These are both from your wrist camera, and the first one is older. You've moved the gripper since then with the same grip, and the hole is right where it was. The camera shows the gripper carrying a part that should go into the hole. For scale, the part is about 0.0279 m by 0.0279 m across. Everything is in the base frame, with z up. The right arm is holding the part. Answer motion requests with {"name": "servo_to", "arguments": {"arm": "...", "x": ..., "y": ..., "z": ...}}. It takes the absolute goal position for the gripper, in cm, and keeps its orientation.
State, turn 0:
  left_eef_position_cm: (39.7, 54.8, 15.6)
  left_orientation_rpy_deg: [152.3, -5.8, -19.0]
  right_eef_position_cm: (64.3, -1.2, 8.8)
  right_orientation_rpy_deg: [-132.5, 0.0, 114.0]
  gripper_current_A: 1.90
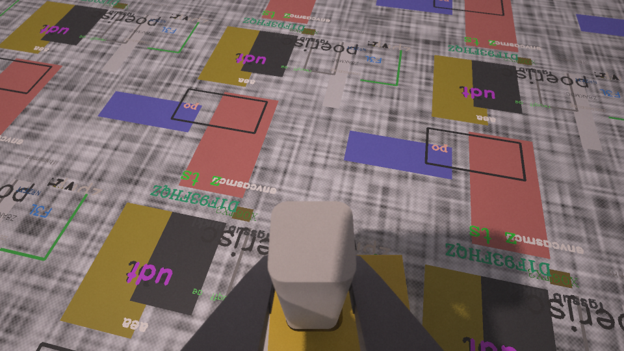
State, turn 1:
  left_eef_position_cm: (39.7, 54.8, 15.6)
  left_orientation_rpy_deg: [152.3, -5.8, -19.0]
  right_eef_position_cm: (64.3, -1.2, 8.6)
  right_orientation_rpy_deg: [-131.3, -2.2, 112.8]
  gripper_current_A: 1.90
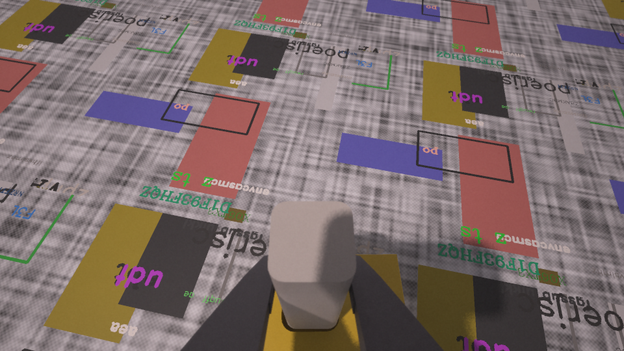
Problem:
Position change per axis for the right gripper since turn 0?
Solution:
(0.0, 0.0, -0.2)

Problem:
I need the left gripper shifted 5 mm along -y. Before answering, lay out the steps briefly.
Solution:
Now at (39.7, 54.8, 15.6)
Move by (0.0, -0.5, 0.0)
x: 39.7 + 0.0 = 39.7
y: 54.8 - 0.5 = 54.3
z: 15.6 + 0.0 = 15.6
=> {"name": "servo_to", "arguments": {"arm": "left", "x": 39.7, "y": 54.3, "z": 15.6}}
